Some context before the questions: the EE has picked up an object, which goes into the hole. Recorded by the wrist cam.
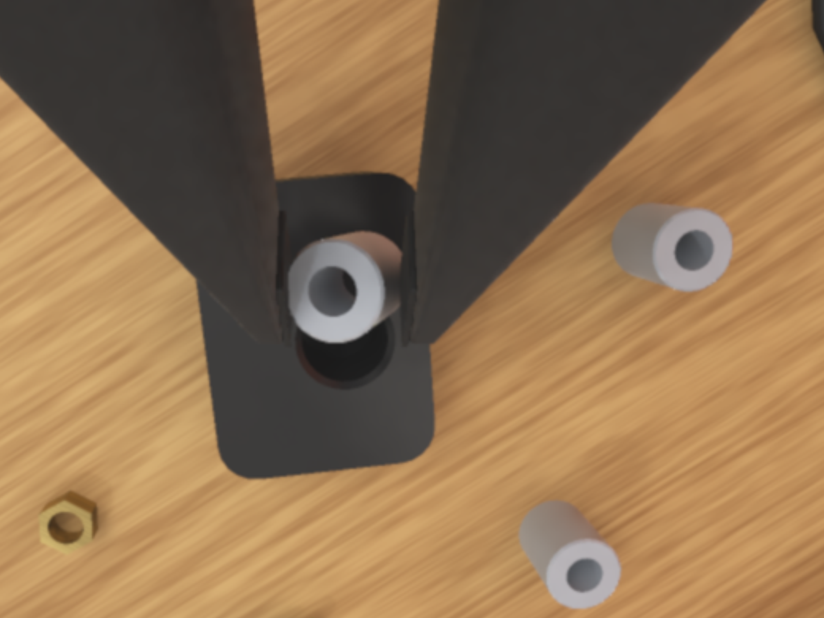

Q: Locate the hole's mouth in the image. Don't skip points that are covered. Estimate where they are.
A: [345, 341]
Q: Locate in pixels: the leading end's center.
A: [363, 277]
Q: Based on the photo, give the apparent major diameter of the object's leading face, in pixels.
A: 91
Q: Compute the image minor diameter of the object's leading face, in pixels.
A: 87
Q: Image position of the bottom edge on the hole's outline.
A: [345, 383]
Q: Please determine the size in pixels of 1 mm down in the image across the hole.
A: 4.4
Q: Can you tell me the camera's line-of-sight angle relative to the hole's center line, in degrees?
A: 13
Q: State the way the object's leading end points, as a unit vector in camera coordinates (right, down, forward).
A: [0.26, -0.19, 0.95]
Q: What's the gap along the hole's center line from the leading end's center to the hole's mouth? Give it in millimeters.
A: Hard to tell from nearly end-on: about 0 to 12 mm. A side view would help.
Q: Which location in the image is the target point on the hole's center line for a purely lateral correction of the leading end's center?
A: [347, 347]
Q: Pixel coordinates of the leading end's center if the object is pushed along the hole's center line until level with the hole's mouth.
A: [361, 273]
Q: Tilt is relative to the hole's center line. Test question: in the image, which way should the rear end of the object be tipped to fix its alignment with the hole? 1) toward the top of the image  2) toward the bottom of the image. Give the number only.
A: 2
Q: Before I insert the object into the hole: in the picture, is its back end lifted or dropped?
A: Lifted
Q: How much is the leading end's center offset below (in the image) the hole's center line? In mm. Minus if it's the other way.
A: -15
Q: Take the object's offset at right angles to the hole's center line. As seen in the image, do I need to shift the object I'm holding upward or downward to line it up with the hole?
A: downward
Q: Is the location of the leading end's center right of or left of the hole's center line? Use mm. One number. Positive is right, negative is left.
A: +3
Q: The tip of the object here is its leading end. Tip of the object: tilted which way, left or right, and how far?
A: 20° to the right
